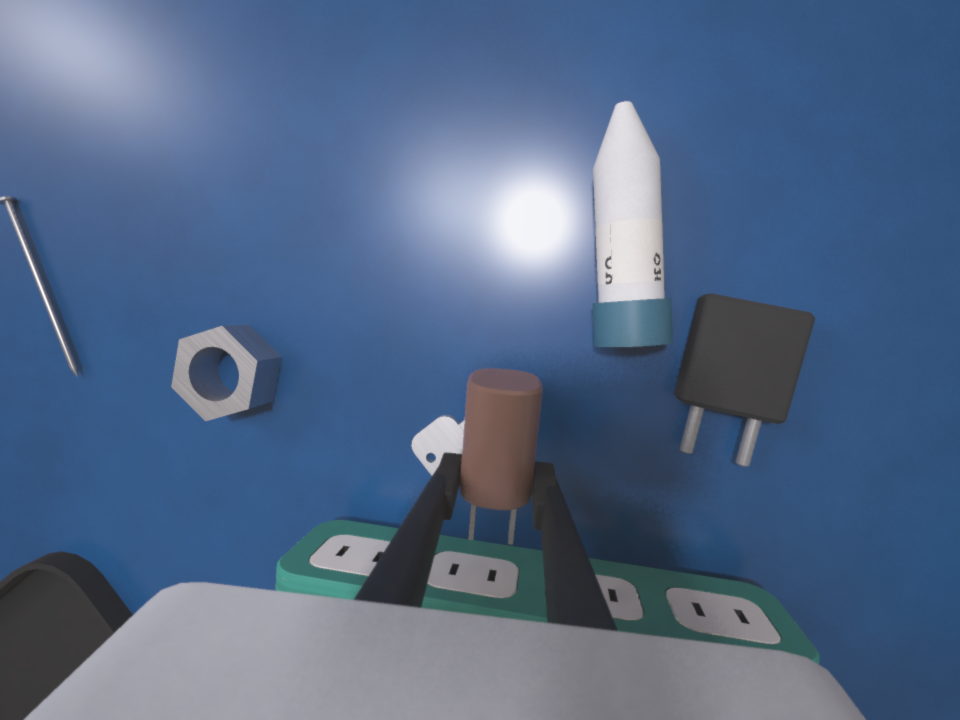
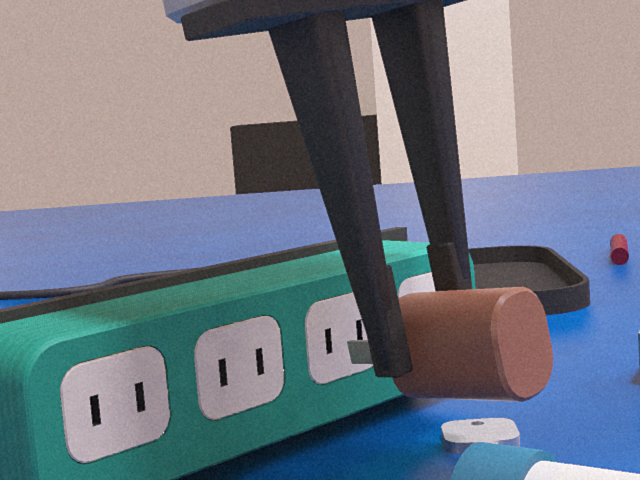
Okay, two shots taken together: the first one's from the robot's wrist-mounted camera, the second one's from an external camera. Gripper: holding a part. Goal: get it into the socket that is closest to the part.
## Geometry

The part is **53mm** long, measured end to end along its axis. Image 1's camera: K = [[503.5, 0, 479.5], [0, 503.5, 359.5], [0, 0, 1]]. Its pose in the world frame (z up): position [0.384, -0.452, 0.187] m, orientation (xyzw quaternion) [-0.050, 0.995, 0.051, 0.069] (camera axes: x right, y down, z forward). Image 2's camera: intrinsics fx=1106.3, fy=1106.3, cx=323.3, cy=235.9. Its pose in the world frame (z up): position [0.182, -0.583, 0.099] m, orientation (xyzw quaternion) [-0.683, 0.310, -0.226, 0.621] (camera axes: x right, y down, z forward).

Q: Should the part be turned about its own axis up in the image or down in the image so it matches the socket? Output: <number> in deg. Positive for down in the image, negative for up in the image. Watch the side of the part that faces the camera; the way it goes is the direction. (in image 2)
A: -5
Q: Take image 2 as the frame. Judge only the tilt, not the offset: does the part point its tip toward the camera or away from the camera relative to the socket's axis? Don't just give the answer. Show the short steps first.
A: If it were straight, the part would be seen about 48° from end-on
It's seen about 46° from end-on
Its back end leans 48 - 46 = 2° toward the camera, so its tip points away from the camera
=> Away
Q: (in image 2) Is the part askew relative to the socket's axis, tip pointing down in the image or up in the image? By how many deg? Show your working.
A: Tip at [365, 345]
50 mm back along its center line: [514, 343]
If it were straight, that would be at [516, 366]
The difference has a component of 22.3 px up in the image
At about 4.15 px/mm, that's 22.3 / 4.15 = 5.4 mm
Its back end leans asin(5.4 / 50) = 6° that way, so its tip points down in the image
=> 6° down
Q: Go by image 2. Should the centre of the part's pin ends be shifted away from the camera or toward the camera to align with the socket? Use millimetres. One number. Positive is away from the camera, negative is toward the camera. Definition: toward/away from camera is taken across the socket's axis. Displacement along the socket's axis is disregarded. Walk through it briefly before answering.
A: Image 2: tip at [365, 345], socket at [344, 336]
Image 1: tip at [491, 537], socket at [472, 572]
Let g be the gap along the axis, d the offset away from image 2's camera, and s the offset downward in image 2
s ≈ 1.6 mm
In image 2 it looks 6.2 mm out along the axis: 0.72 g + 0.69 d = 6.2
In image 1 it looks 4.8 mm across the axis (right is positive): -0.92 d + 0.4 s = 4.8
Solving: g = 12.9 mm, d = -4.5 mm
=> 4.5
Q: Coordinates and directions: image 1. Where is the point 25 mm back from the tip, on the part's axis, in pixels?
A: [497, 466]
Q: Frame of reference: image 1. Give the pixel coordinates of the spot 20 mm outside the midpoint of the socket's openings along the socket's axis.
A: [478, 514]
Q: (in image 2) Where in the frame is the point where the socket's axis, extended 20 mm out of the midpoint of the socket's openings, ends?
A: [396, 343]
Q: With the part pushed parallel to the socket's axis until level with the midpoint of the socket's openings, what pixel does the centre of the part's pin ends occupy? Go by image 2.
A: [332, 340]
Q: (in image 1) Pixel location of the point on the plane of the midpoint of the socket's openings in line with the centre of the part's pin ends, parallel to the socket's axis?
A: [487, 574]
